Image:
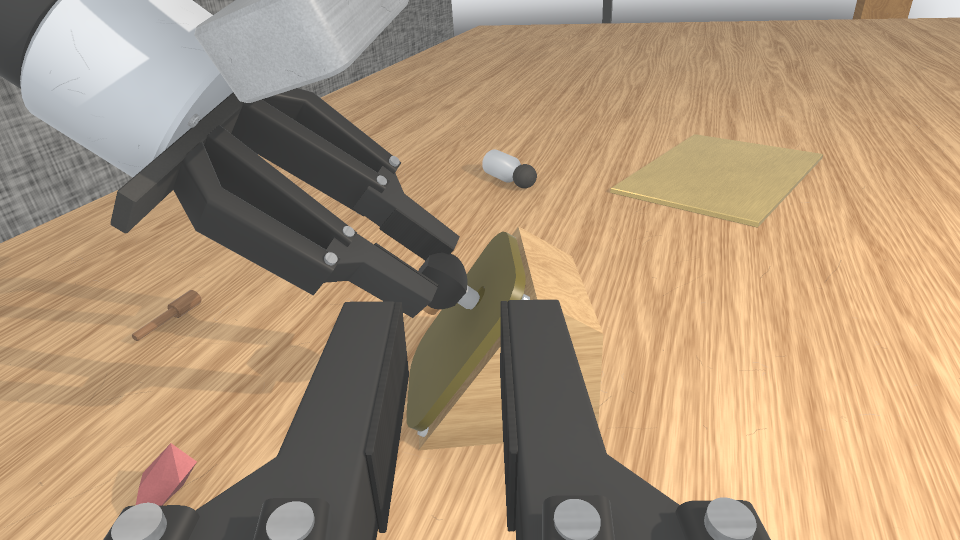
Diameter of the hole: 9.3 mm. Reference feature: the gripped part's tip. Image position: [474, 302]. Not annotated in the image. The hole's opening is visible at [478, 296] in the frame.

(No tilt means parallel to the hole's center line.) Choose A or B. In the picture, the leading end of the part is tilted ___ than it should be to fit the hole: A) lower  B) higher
A

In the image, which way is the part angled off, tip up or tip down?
Tip down

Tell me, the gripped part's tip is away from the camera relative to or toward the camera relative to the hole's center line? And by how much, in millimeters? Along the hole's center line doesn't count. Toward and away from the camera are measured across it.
Toward, 0.8 mm

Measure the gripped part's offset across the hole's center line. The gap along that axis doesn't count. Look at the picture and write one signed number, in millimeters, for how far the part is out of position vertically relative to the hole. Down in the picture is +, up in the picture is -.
+3.1 mm

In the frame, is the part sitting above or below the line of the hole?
Below

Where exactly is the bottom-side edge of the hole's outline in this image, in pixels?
[474, 306]

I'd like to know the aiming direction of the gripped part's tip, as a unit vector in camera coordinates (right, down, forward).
[0.79, 0.56, 0.25]

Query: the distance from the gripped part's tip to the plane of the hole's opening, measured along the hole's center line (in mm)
0.6 mm

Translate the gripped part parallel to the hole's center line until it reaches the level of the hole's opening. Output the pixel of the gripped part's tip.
[476, 303]

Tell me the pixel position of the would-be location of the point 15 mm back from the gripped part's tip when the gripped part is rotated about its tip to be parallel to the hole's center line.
[445, 287]
